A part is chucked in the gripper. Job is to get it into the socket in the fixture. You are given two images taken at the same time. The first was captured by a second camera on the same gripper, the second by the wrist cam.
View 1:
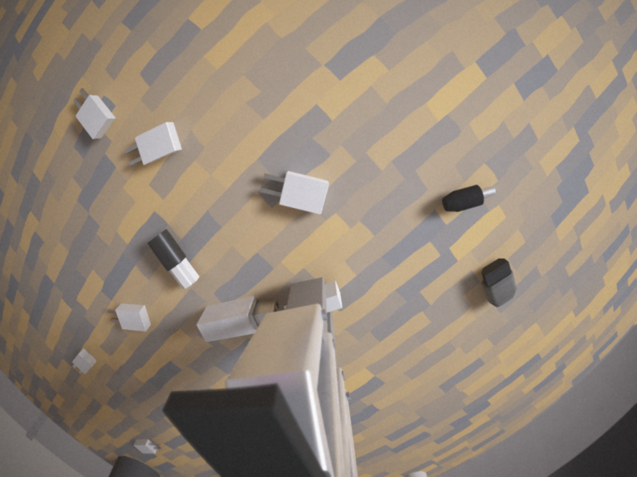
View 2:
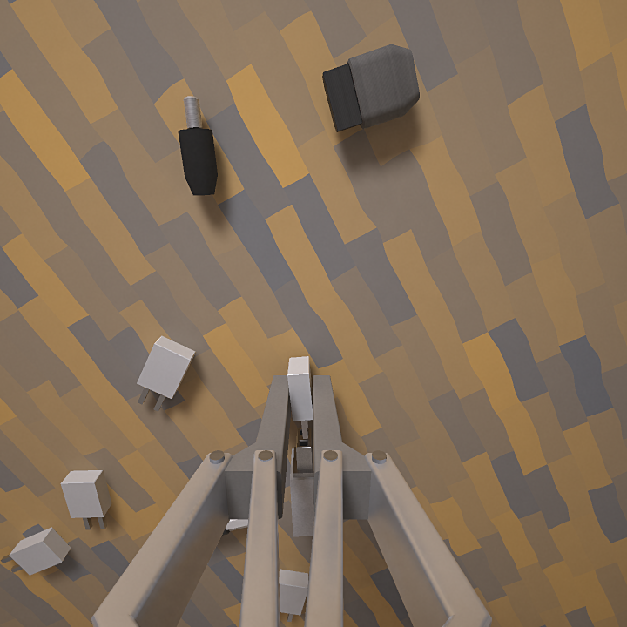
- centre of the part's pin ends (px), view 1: [283, 310]
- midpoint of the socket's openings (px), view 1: [277, 308]
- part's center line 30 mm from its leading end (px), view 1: [331, 296]
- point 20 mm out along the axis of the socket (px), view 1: [308, 301]
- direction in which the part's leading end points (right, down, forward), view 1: [-0.95, 0.31, 0.09]
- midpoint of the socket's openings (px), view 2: [303, 437]
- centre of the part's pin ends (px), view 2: [305, 431]
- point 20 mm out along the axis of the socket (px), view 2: [302, 400]
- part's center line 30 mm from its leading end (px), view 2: [299, 373]
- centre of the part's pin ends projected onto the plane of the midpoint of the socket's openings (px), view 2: [306, 439]
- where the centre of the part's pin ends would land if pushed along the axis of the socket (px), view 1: [277, 311]
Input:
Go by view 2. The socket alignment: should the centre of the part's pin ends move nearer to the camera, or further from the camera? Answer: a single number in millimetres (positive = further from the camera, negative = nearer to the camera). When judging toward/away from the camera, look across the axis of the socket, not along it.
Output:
1.6
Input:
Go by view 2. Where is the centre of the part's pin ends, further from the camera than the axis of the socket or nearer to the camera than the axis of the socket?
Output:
nearer
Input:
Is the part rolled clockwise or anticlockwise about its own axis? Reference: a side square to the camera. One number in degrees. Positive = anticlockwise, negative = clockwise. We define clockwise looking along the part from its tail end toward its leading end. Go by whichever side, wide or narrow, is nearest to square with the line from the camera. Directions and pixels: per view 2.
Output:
-4
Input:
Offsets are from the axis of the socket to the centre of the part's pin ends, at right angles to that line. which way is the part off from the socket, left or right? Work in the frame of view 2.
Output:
right
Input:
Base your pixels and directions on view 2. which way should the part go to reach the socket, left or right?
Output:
left
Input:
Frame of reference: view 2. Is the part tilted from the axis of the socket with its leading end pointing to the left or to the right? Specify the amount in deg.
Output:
right, 3°
